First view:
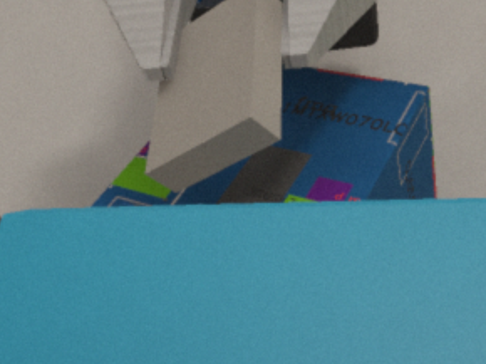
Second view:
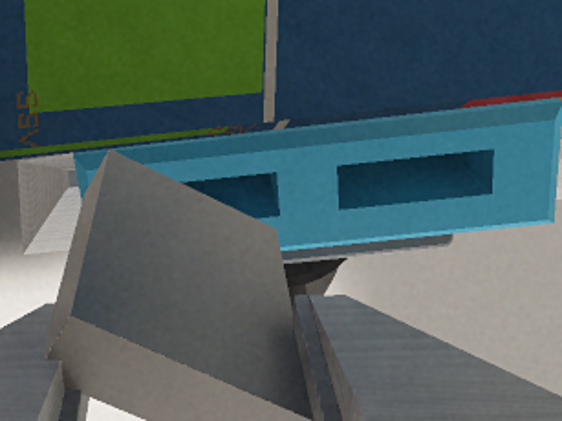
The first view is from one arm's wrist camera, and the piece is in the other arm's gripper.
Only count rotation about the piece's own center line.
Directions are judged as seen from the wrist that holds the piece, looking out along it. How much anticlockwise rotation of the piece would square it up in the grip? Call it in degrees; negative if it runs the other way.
30

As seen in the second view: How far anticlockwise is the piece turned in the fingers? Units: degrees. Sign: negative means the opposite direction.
-30

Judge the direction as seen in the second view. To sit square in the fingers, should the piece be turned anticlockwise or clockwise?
Anticlockwise
